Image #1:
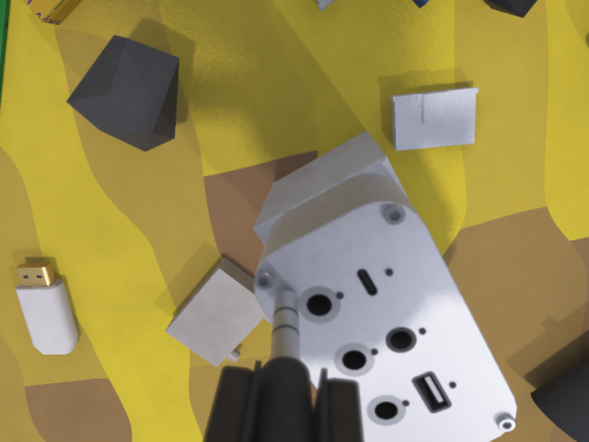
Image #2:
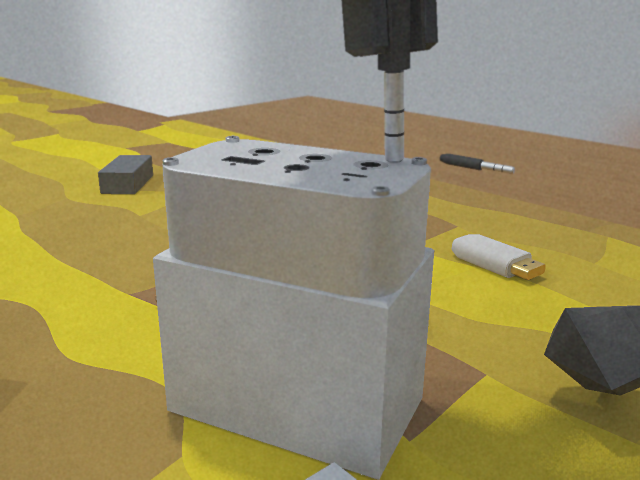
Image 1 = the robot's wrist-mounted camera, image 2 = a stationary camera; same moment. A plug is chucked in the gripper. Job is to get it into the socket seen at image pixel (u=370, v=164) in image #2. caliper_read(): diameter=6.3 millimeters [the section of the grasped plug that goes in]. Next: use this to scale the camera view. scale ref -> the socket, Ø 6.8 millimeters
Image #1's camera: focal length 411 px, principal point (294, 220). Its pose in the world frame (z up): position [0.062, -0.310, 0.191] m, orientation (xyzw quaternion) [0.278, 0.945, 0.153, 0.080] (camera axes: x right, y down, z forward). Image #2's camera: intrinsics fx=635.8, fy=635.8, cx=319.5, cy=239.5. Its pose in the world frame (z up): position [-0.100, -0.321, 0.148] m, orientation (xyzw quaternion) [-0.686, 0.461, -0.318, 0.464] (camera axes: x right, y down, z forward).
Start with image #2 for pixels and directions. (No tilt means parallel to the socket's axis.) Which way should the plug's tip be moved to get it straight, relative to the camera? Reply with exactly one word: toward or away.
toward
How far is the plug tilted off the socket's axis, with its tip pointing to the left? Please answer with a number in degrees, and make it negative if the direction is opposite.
-3
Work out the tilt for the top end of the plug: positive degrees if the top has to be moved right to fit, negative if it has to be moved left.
+3°
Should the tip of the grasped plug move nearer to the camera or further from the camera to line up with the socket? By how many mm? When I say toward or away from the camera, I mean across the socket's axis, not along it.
nearer, 4.5 mm
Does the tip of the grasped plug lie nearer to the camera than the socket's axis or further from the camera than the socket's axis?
further
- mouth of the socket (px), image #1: (319, 305)
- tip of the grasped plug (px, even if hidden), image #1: (286, 299)
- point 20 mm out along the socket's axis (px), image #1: (318, 352)
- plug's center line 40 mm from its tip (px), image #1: (283, 417)
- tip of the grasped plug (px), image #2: (394, 161)
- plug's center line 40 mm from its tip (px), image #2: (393, 35)
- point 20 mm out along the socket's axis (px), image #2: (373, 102)
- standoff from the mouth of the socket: 0.3 mm
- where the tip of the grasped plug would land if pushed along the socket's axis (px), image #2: (394, 162)
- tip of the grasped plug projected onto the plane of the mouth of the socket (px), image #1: (286, 298)
